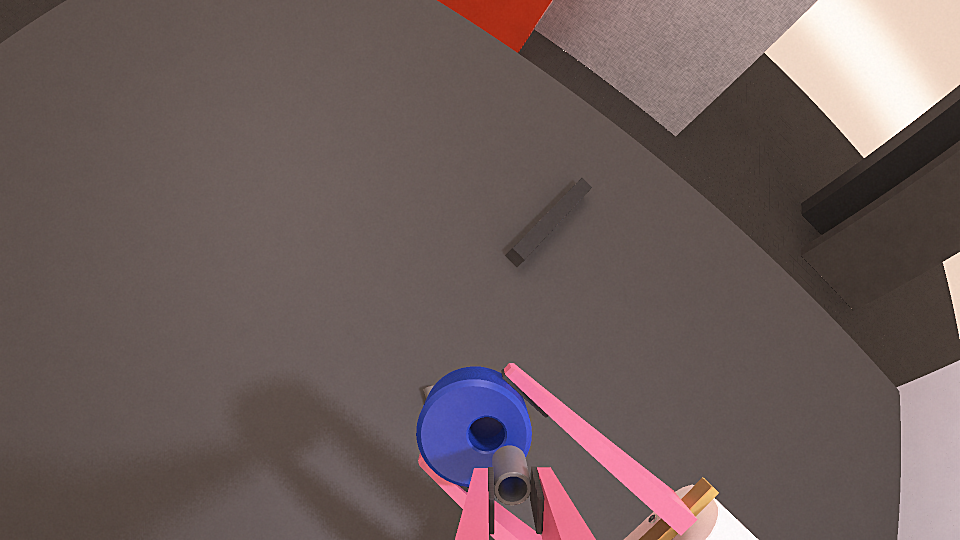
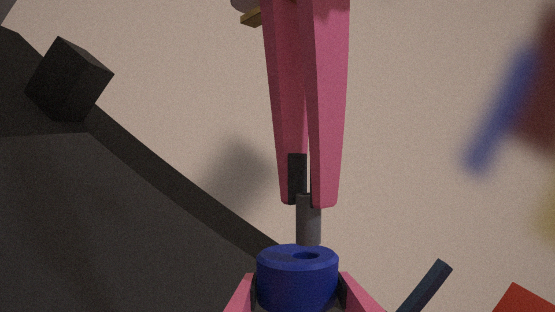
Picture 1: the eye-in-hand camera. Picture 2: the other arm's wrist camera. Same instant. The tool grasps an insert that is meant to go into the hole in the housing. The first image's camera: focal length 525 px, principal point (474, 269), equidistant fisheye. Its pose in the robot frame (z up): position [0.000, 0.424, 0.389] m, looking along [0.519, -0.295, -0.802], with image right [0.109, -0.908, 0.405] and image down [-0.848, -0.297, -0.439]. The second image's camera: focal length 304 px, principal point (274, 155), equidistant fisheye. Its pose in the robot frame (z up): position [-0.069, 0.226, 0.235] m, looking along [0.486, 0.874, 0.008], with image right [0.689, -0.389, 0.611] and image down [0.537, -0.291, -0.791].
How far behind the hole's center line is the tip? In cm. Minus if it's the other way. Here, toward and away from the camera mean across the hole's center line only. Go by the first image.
0.78

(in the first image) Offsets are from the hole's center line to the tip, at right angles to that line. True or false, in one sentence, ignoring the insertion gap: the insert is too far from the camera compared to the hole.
True, it is too far from the camera.

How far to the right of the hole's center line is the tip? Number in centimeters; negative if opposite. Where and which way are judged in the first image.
0.78

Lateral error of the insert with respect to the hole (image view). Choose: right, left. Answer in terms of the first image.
Right
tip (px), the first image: (508, 460)
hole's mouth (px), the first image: (486, 435)
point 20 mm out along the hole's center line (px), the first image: (486, 452)
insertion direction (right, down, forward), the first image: [0.02, -0.01, 1.00]
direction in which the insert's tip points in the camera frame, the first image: [0.01, -0.03, 1.00]
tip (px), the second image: (308, 242)
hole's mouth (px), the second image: (305, 254)
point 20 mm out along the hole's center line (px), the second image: (305, 219)
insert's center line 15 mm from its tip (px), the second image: (308, 213)
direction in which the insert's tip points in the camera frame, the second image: [0.01, 1.00, 0.00]
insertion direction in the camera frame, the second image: [0.00, 1.00, -0.02]
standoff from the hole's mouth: 0.98 cm
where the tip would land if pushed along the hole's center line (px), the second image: (308, 260)
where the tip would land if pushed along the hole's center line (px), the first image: (507, 451)

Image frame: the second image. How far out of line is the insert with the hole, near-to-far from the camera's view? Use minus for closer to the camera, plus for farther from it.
-10.9 mm

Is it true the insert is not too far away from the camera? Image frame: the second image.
Yes

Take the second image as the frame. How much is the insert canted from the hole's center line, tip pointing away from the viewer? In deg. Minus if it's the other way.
1

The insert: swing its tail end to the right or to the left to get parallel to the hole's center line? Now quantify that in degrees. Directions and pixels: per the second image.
0°
